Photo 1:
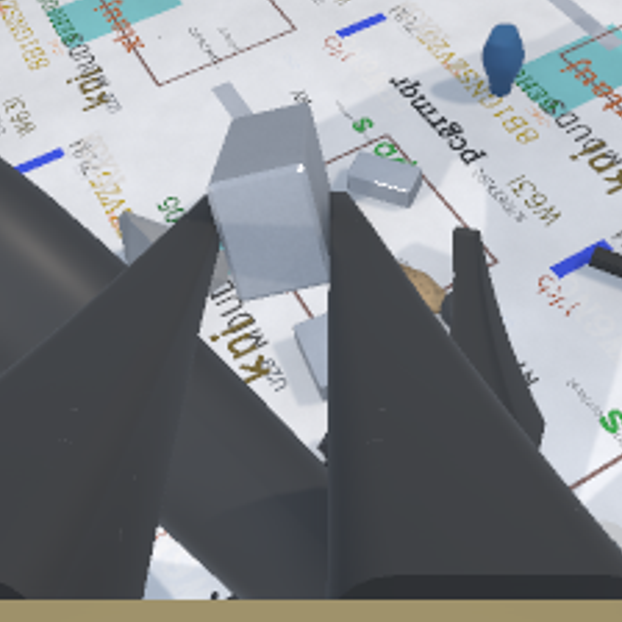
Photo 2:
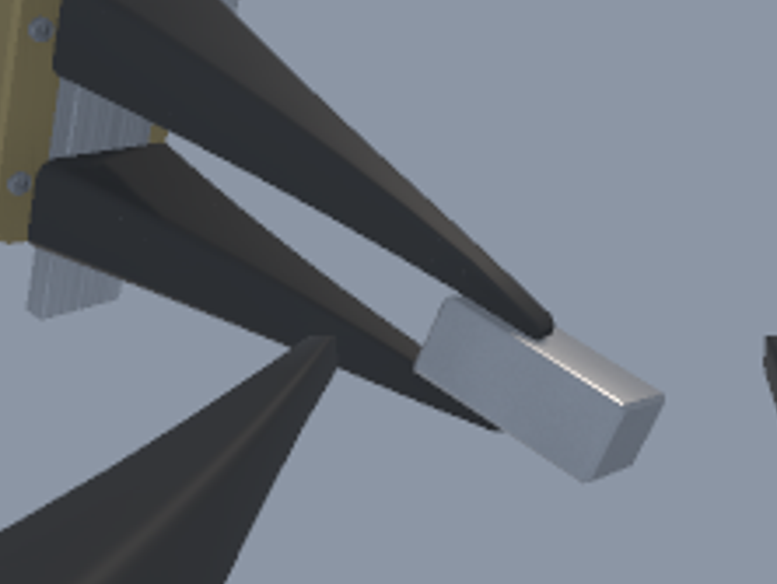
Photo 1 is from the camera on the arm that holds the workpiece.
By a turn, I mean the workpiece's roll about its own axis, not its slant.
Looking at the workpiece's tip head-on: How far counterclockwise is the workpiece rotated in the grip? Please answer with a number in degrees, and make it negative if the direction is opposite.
-13
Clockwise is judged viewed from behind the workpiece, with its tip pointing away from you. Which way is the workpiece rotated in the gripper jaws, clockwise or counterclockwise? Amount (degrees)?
Counterclockwise, 13 degrees
